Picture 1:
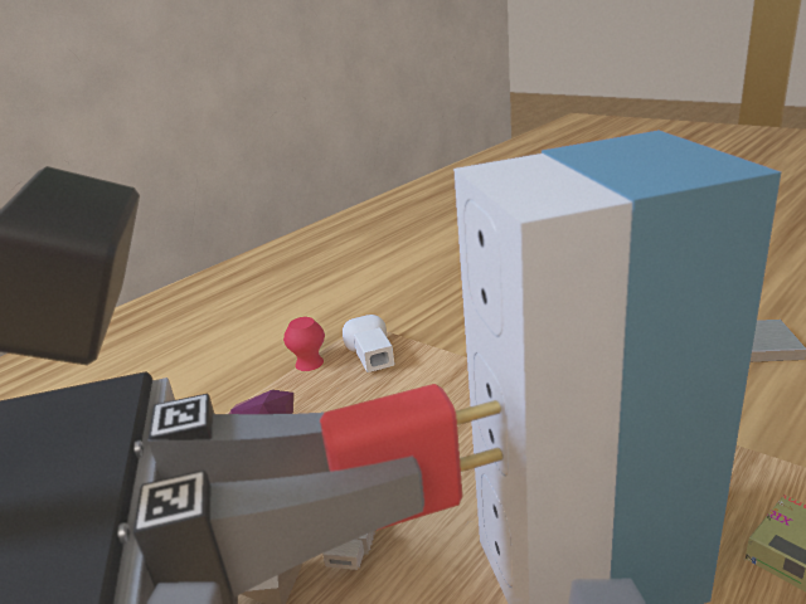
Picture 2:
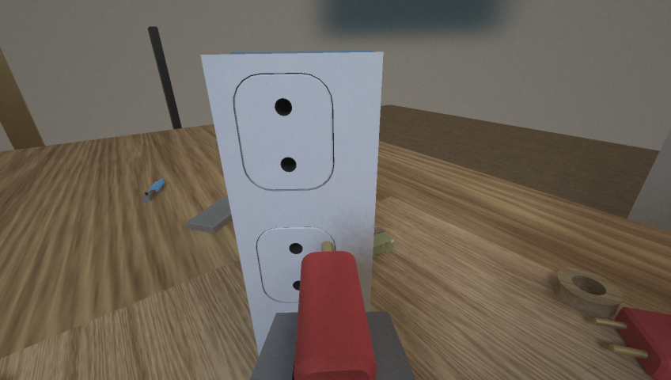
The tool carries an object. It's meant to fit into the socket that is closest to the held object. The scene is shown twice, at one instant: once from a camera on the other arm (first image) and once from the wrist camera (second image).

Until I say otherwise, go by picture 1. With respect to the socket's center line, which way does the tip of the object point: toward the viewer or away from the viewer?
away

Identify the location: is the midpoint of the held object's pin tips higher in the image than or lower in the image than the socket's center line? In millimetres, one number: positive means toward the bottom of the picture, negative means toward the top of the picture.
+5.9

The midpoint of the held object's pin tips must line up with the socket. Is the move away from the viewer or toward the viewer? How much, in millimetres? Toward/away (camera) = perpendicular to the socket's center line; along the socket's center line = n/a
10.8 mm away

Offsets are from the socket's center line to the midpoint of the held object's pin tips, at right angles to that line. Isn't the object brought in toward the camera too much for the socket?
Yes

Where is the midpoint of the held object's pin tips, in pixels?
[500, 430]

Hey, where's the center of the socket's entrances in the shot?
[490, 413]

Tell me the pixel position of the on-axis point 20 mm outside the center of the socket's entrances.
[433, 427]

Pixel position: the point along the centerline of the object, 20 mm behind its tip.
[440, 447]

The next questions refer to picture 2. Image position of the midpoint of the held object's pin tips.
[327, 264]

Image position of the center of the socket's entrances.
[297, 267]

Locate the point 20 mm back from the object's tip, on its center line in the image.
[329, 303]

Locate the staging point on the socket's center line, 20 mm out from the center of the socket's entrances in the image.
[291, 306]

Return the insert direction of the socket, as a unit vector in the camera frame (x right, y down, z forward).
[-0.01, -0.43, 0.90]

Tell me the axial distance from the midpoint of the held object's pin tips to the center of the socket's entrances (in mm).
1.1

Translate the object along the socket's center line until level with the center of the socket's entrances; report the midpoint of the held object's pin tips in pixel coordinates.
[327, 262]

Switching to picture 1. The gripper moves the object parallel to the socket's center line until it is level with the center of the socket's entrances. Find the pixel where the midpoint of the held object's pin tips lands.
[503, 429]

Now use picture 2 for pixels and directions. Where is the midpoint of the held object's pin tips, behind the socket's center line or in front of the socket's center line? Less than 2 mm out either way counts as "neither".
in front

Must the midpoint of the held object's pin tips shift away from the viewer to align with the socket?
yes
